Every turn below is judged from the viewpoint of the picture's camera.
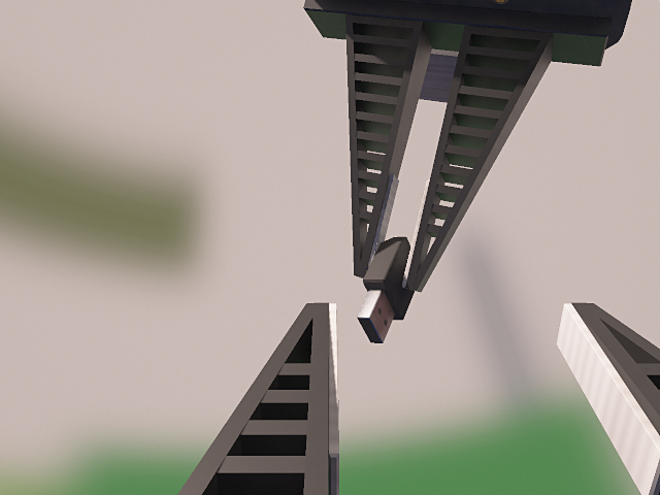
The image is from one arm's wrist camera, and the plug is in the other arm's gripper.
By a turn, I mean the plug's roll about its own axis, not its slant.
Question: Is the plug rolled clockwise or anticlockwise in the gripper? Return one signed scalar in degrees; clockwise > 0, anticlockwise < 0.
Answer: -19
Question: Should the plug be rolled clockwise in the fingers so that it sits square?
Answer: yes
